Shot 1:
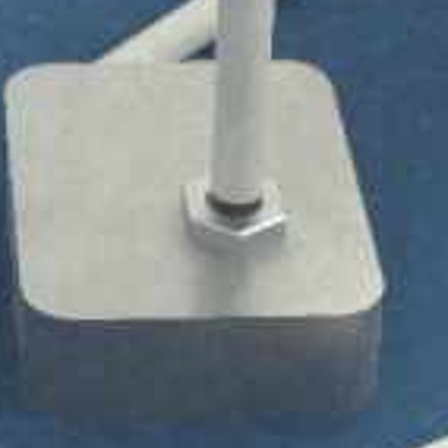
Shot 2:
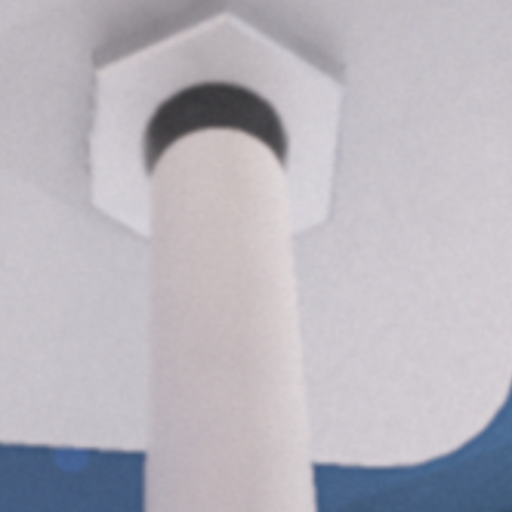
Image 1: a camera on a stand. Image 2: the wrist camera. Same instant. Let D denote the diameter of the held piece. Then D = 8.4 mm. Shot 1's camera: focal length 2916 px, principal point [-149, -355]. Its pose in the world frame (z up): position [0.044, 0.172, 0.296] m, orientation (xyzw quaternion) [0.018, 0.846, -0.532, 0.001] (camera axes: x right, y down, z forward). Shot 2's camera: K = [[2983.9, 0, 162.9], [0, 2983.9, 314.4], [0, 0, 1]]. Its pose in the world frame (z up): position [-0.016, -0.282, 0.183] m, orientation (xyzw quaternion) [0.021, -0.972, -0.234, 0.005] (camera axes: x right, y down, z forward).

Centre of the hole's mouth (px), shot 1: [234, 199]
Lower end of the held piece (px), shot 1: [237, 187]
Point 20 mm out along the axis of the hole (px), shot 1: [238, 95]
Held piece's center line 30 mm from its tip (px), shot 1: [244, 29]
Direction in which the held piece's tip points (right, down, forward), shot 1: [0.02, 0.90, 0.43]
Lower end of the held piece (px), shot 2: [217, 191]
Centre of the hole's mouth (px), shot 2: [215, 150]
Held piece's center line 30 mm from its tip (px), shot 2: [227, 431]
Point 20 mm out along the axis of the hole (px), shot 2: [220, 294]
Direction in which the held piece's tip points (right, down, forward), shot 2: [0.00, -0.46, 0.89]
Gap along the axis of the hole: 3.3 mm
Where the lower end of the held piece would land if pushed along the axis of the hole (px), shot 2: [217, 169]
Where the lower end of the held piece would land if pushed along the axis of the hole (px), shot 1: [236, 204]
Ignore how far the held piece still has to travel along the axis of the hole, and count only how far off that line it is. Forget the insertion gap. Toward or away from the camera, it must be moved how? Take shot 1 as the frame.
Away from the camera
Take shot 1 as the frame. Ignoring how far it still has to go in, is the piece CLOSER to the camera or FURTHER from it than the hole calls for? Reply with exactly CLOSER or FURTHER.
CLOSER
